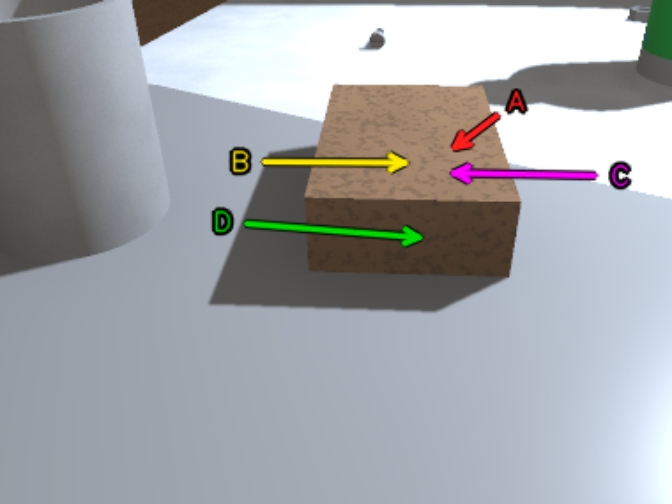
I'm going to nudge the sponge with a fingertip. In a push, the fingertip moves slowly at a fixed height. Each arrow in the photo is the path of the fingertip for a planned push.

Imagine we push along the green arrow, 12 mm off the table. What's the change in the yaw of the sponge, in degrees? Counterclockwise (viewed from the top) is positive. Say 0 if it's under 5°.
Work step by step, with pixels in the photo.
The push goes from (246, 223) to (418, 237).
In the photo, it goes mostly right.
The center of mass is at (407, 165). Projected to the push's height, it's at (407, 172).
The push's line passes below the center of mass.
Pushing right, below the center of mass, turns it counterclockwise.
Answer: 31
